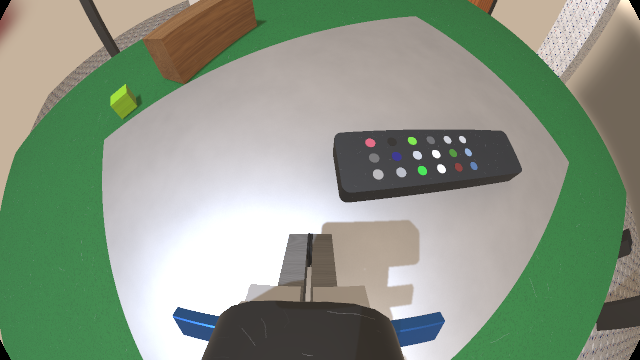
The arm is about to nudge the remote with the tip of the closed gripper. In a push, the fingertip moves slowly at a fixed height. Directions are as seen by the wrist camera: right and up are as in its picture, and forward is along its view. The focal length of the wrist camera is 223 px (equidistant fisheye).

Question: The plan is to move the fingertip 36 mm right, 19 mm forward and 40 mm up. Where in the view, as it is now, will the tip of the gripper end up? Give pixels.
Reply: (365, 176)

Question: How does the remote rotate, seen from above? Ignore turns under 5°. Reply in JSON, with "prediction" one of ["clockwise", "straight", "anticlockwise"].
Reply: {"prediction": "clockwise"}

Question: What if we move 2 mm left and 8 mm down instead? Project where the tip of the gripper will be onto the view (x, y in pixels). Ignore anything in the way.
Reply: (307, 256)
